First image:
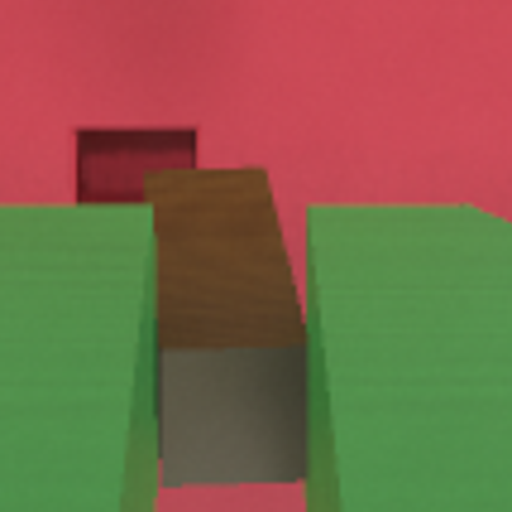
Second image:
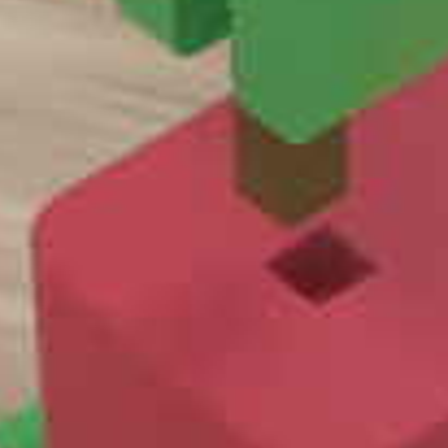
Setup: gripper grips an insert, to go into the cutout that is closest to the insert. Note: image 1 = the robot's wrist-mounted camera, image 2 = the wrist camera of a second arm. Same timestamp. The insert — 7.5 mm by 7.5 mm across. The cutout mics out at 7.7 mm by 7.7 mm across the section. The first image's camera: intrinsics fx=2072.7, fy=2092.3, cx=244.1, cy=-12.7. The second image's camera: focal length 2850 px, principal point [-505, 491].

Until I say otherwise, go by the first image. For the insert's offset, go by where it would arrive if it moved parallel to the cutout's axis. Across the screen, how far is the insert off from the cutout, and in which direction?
4.2 mm to the right
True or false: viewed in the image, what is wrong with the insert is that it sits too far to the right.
True
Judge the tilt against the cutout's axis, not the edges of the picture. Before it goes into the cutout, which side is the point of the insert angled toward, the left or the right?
It's angled toward the left.
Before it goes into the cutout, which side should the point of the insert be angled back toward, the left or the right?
It should be angled back toward the right.
